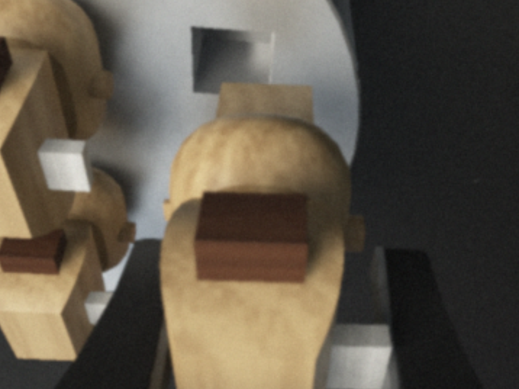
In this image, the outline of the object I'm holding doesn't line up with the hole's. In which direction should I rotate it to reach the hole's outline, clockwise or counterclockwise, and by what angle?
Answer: Clockwise, 3.4°.
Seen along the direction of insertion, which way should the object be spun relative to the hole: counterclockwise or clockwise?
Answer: It should be spun clockwise.
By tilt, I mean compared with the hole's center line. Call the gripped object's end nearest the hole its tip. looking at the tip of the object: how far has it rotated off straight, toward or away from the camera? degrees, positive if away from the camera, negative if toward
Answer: +8.4°
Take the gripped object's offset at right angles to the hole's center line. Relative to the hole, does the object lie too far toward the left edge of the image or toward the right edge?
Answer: It lies too far toward the right edge.
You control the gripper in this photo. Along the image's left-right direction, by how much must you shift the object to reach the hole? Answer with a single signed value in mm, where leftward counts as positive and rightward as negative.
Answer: +8.3 mm
